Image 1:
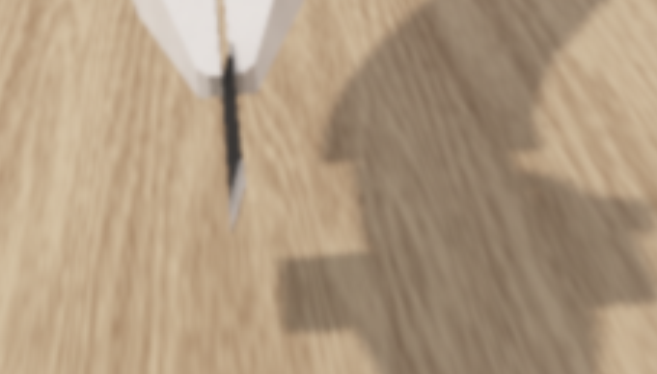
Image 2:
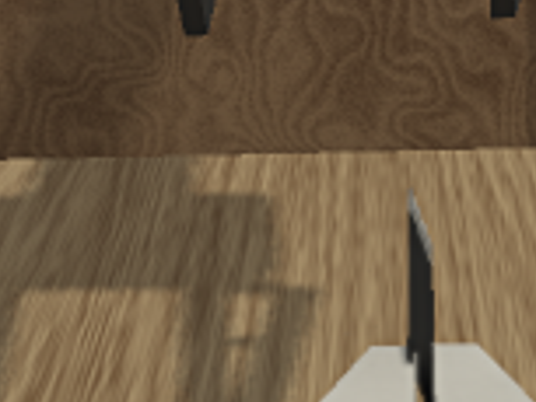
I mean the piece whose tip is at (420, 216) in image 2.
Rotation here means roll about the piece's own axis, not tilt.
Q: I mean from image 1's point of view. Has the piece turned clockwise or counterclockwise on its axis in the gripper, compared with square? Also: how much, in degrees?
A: 18.7 degrees clockwise
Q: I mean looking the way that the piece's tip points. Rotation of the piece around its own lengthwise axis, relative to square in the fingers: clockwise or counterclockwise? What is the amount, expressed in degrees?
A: 18.7 degrees counterclockwise
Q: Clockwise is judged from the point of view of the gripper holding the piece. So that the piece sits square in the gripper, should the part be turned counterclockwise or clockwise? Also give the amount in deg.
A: 18.7 degrees clockwise
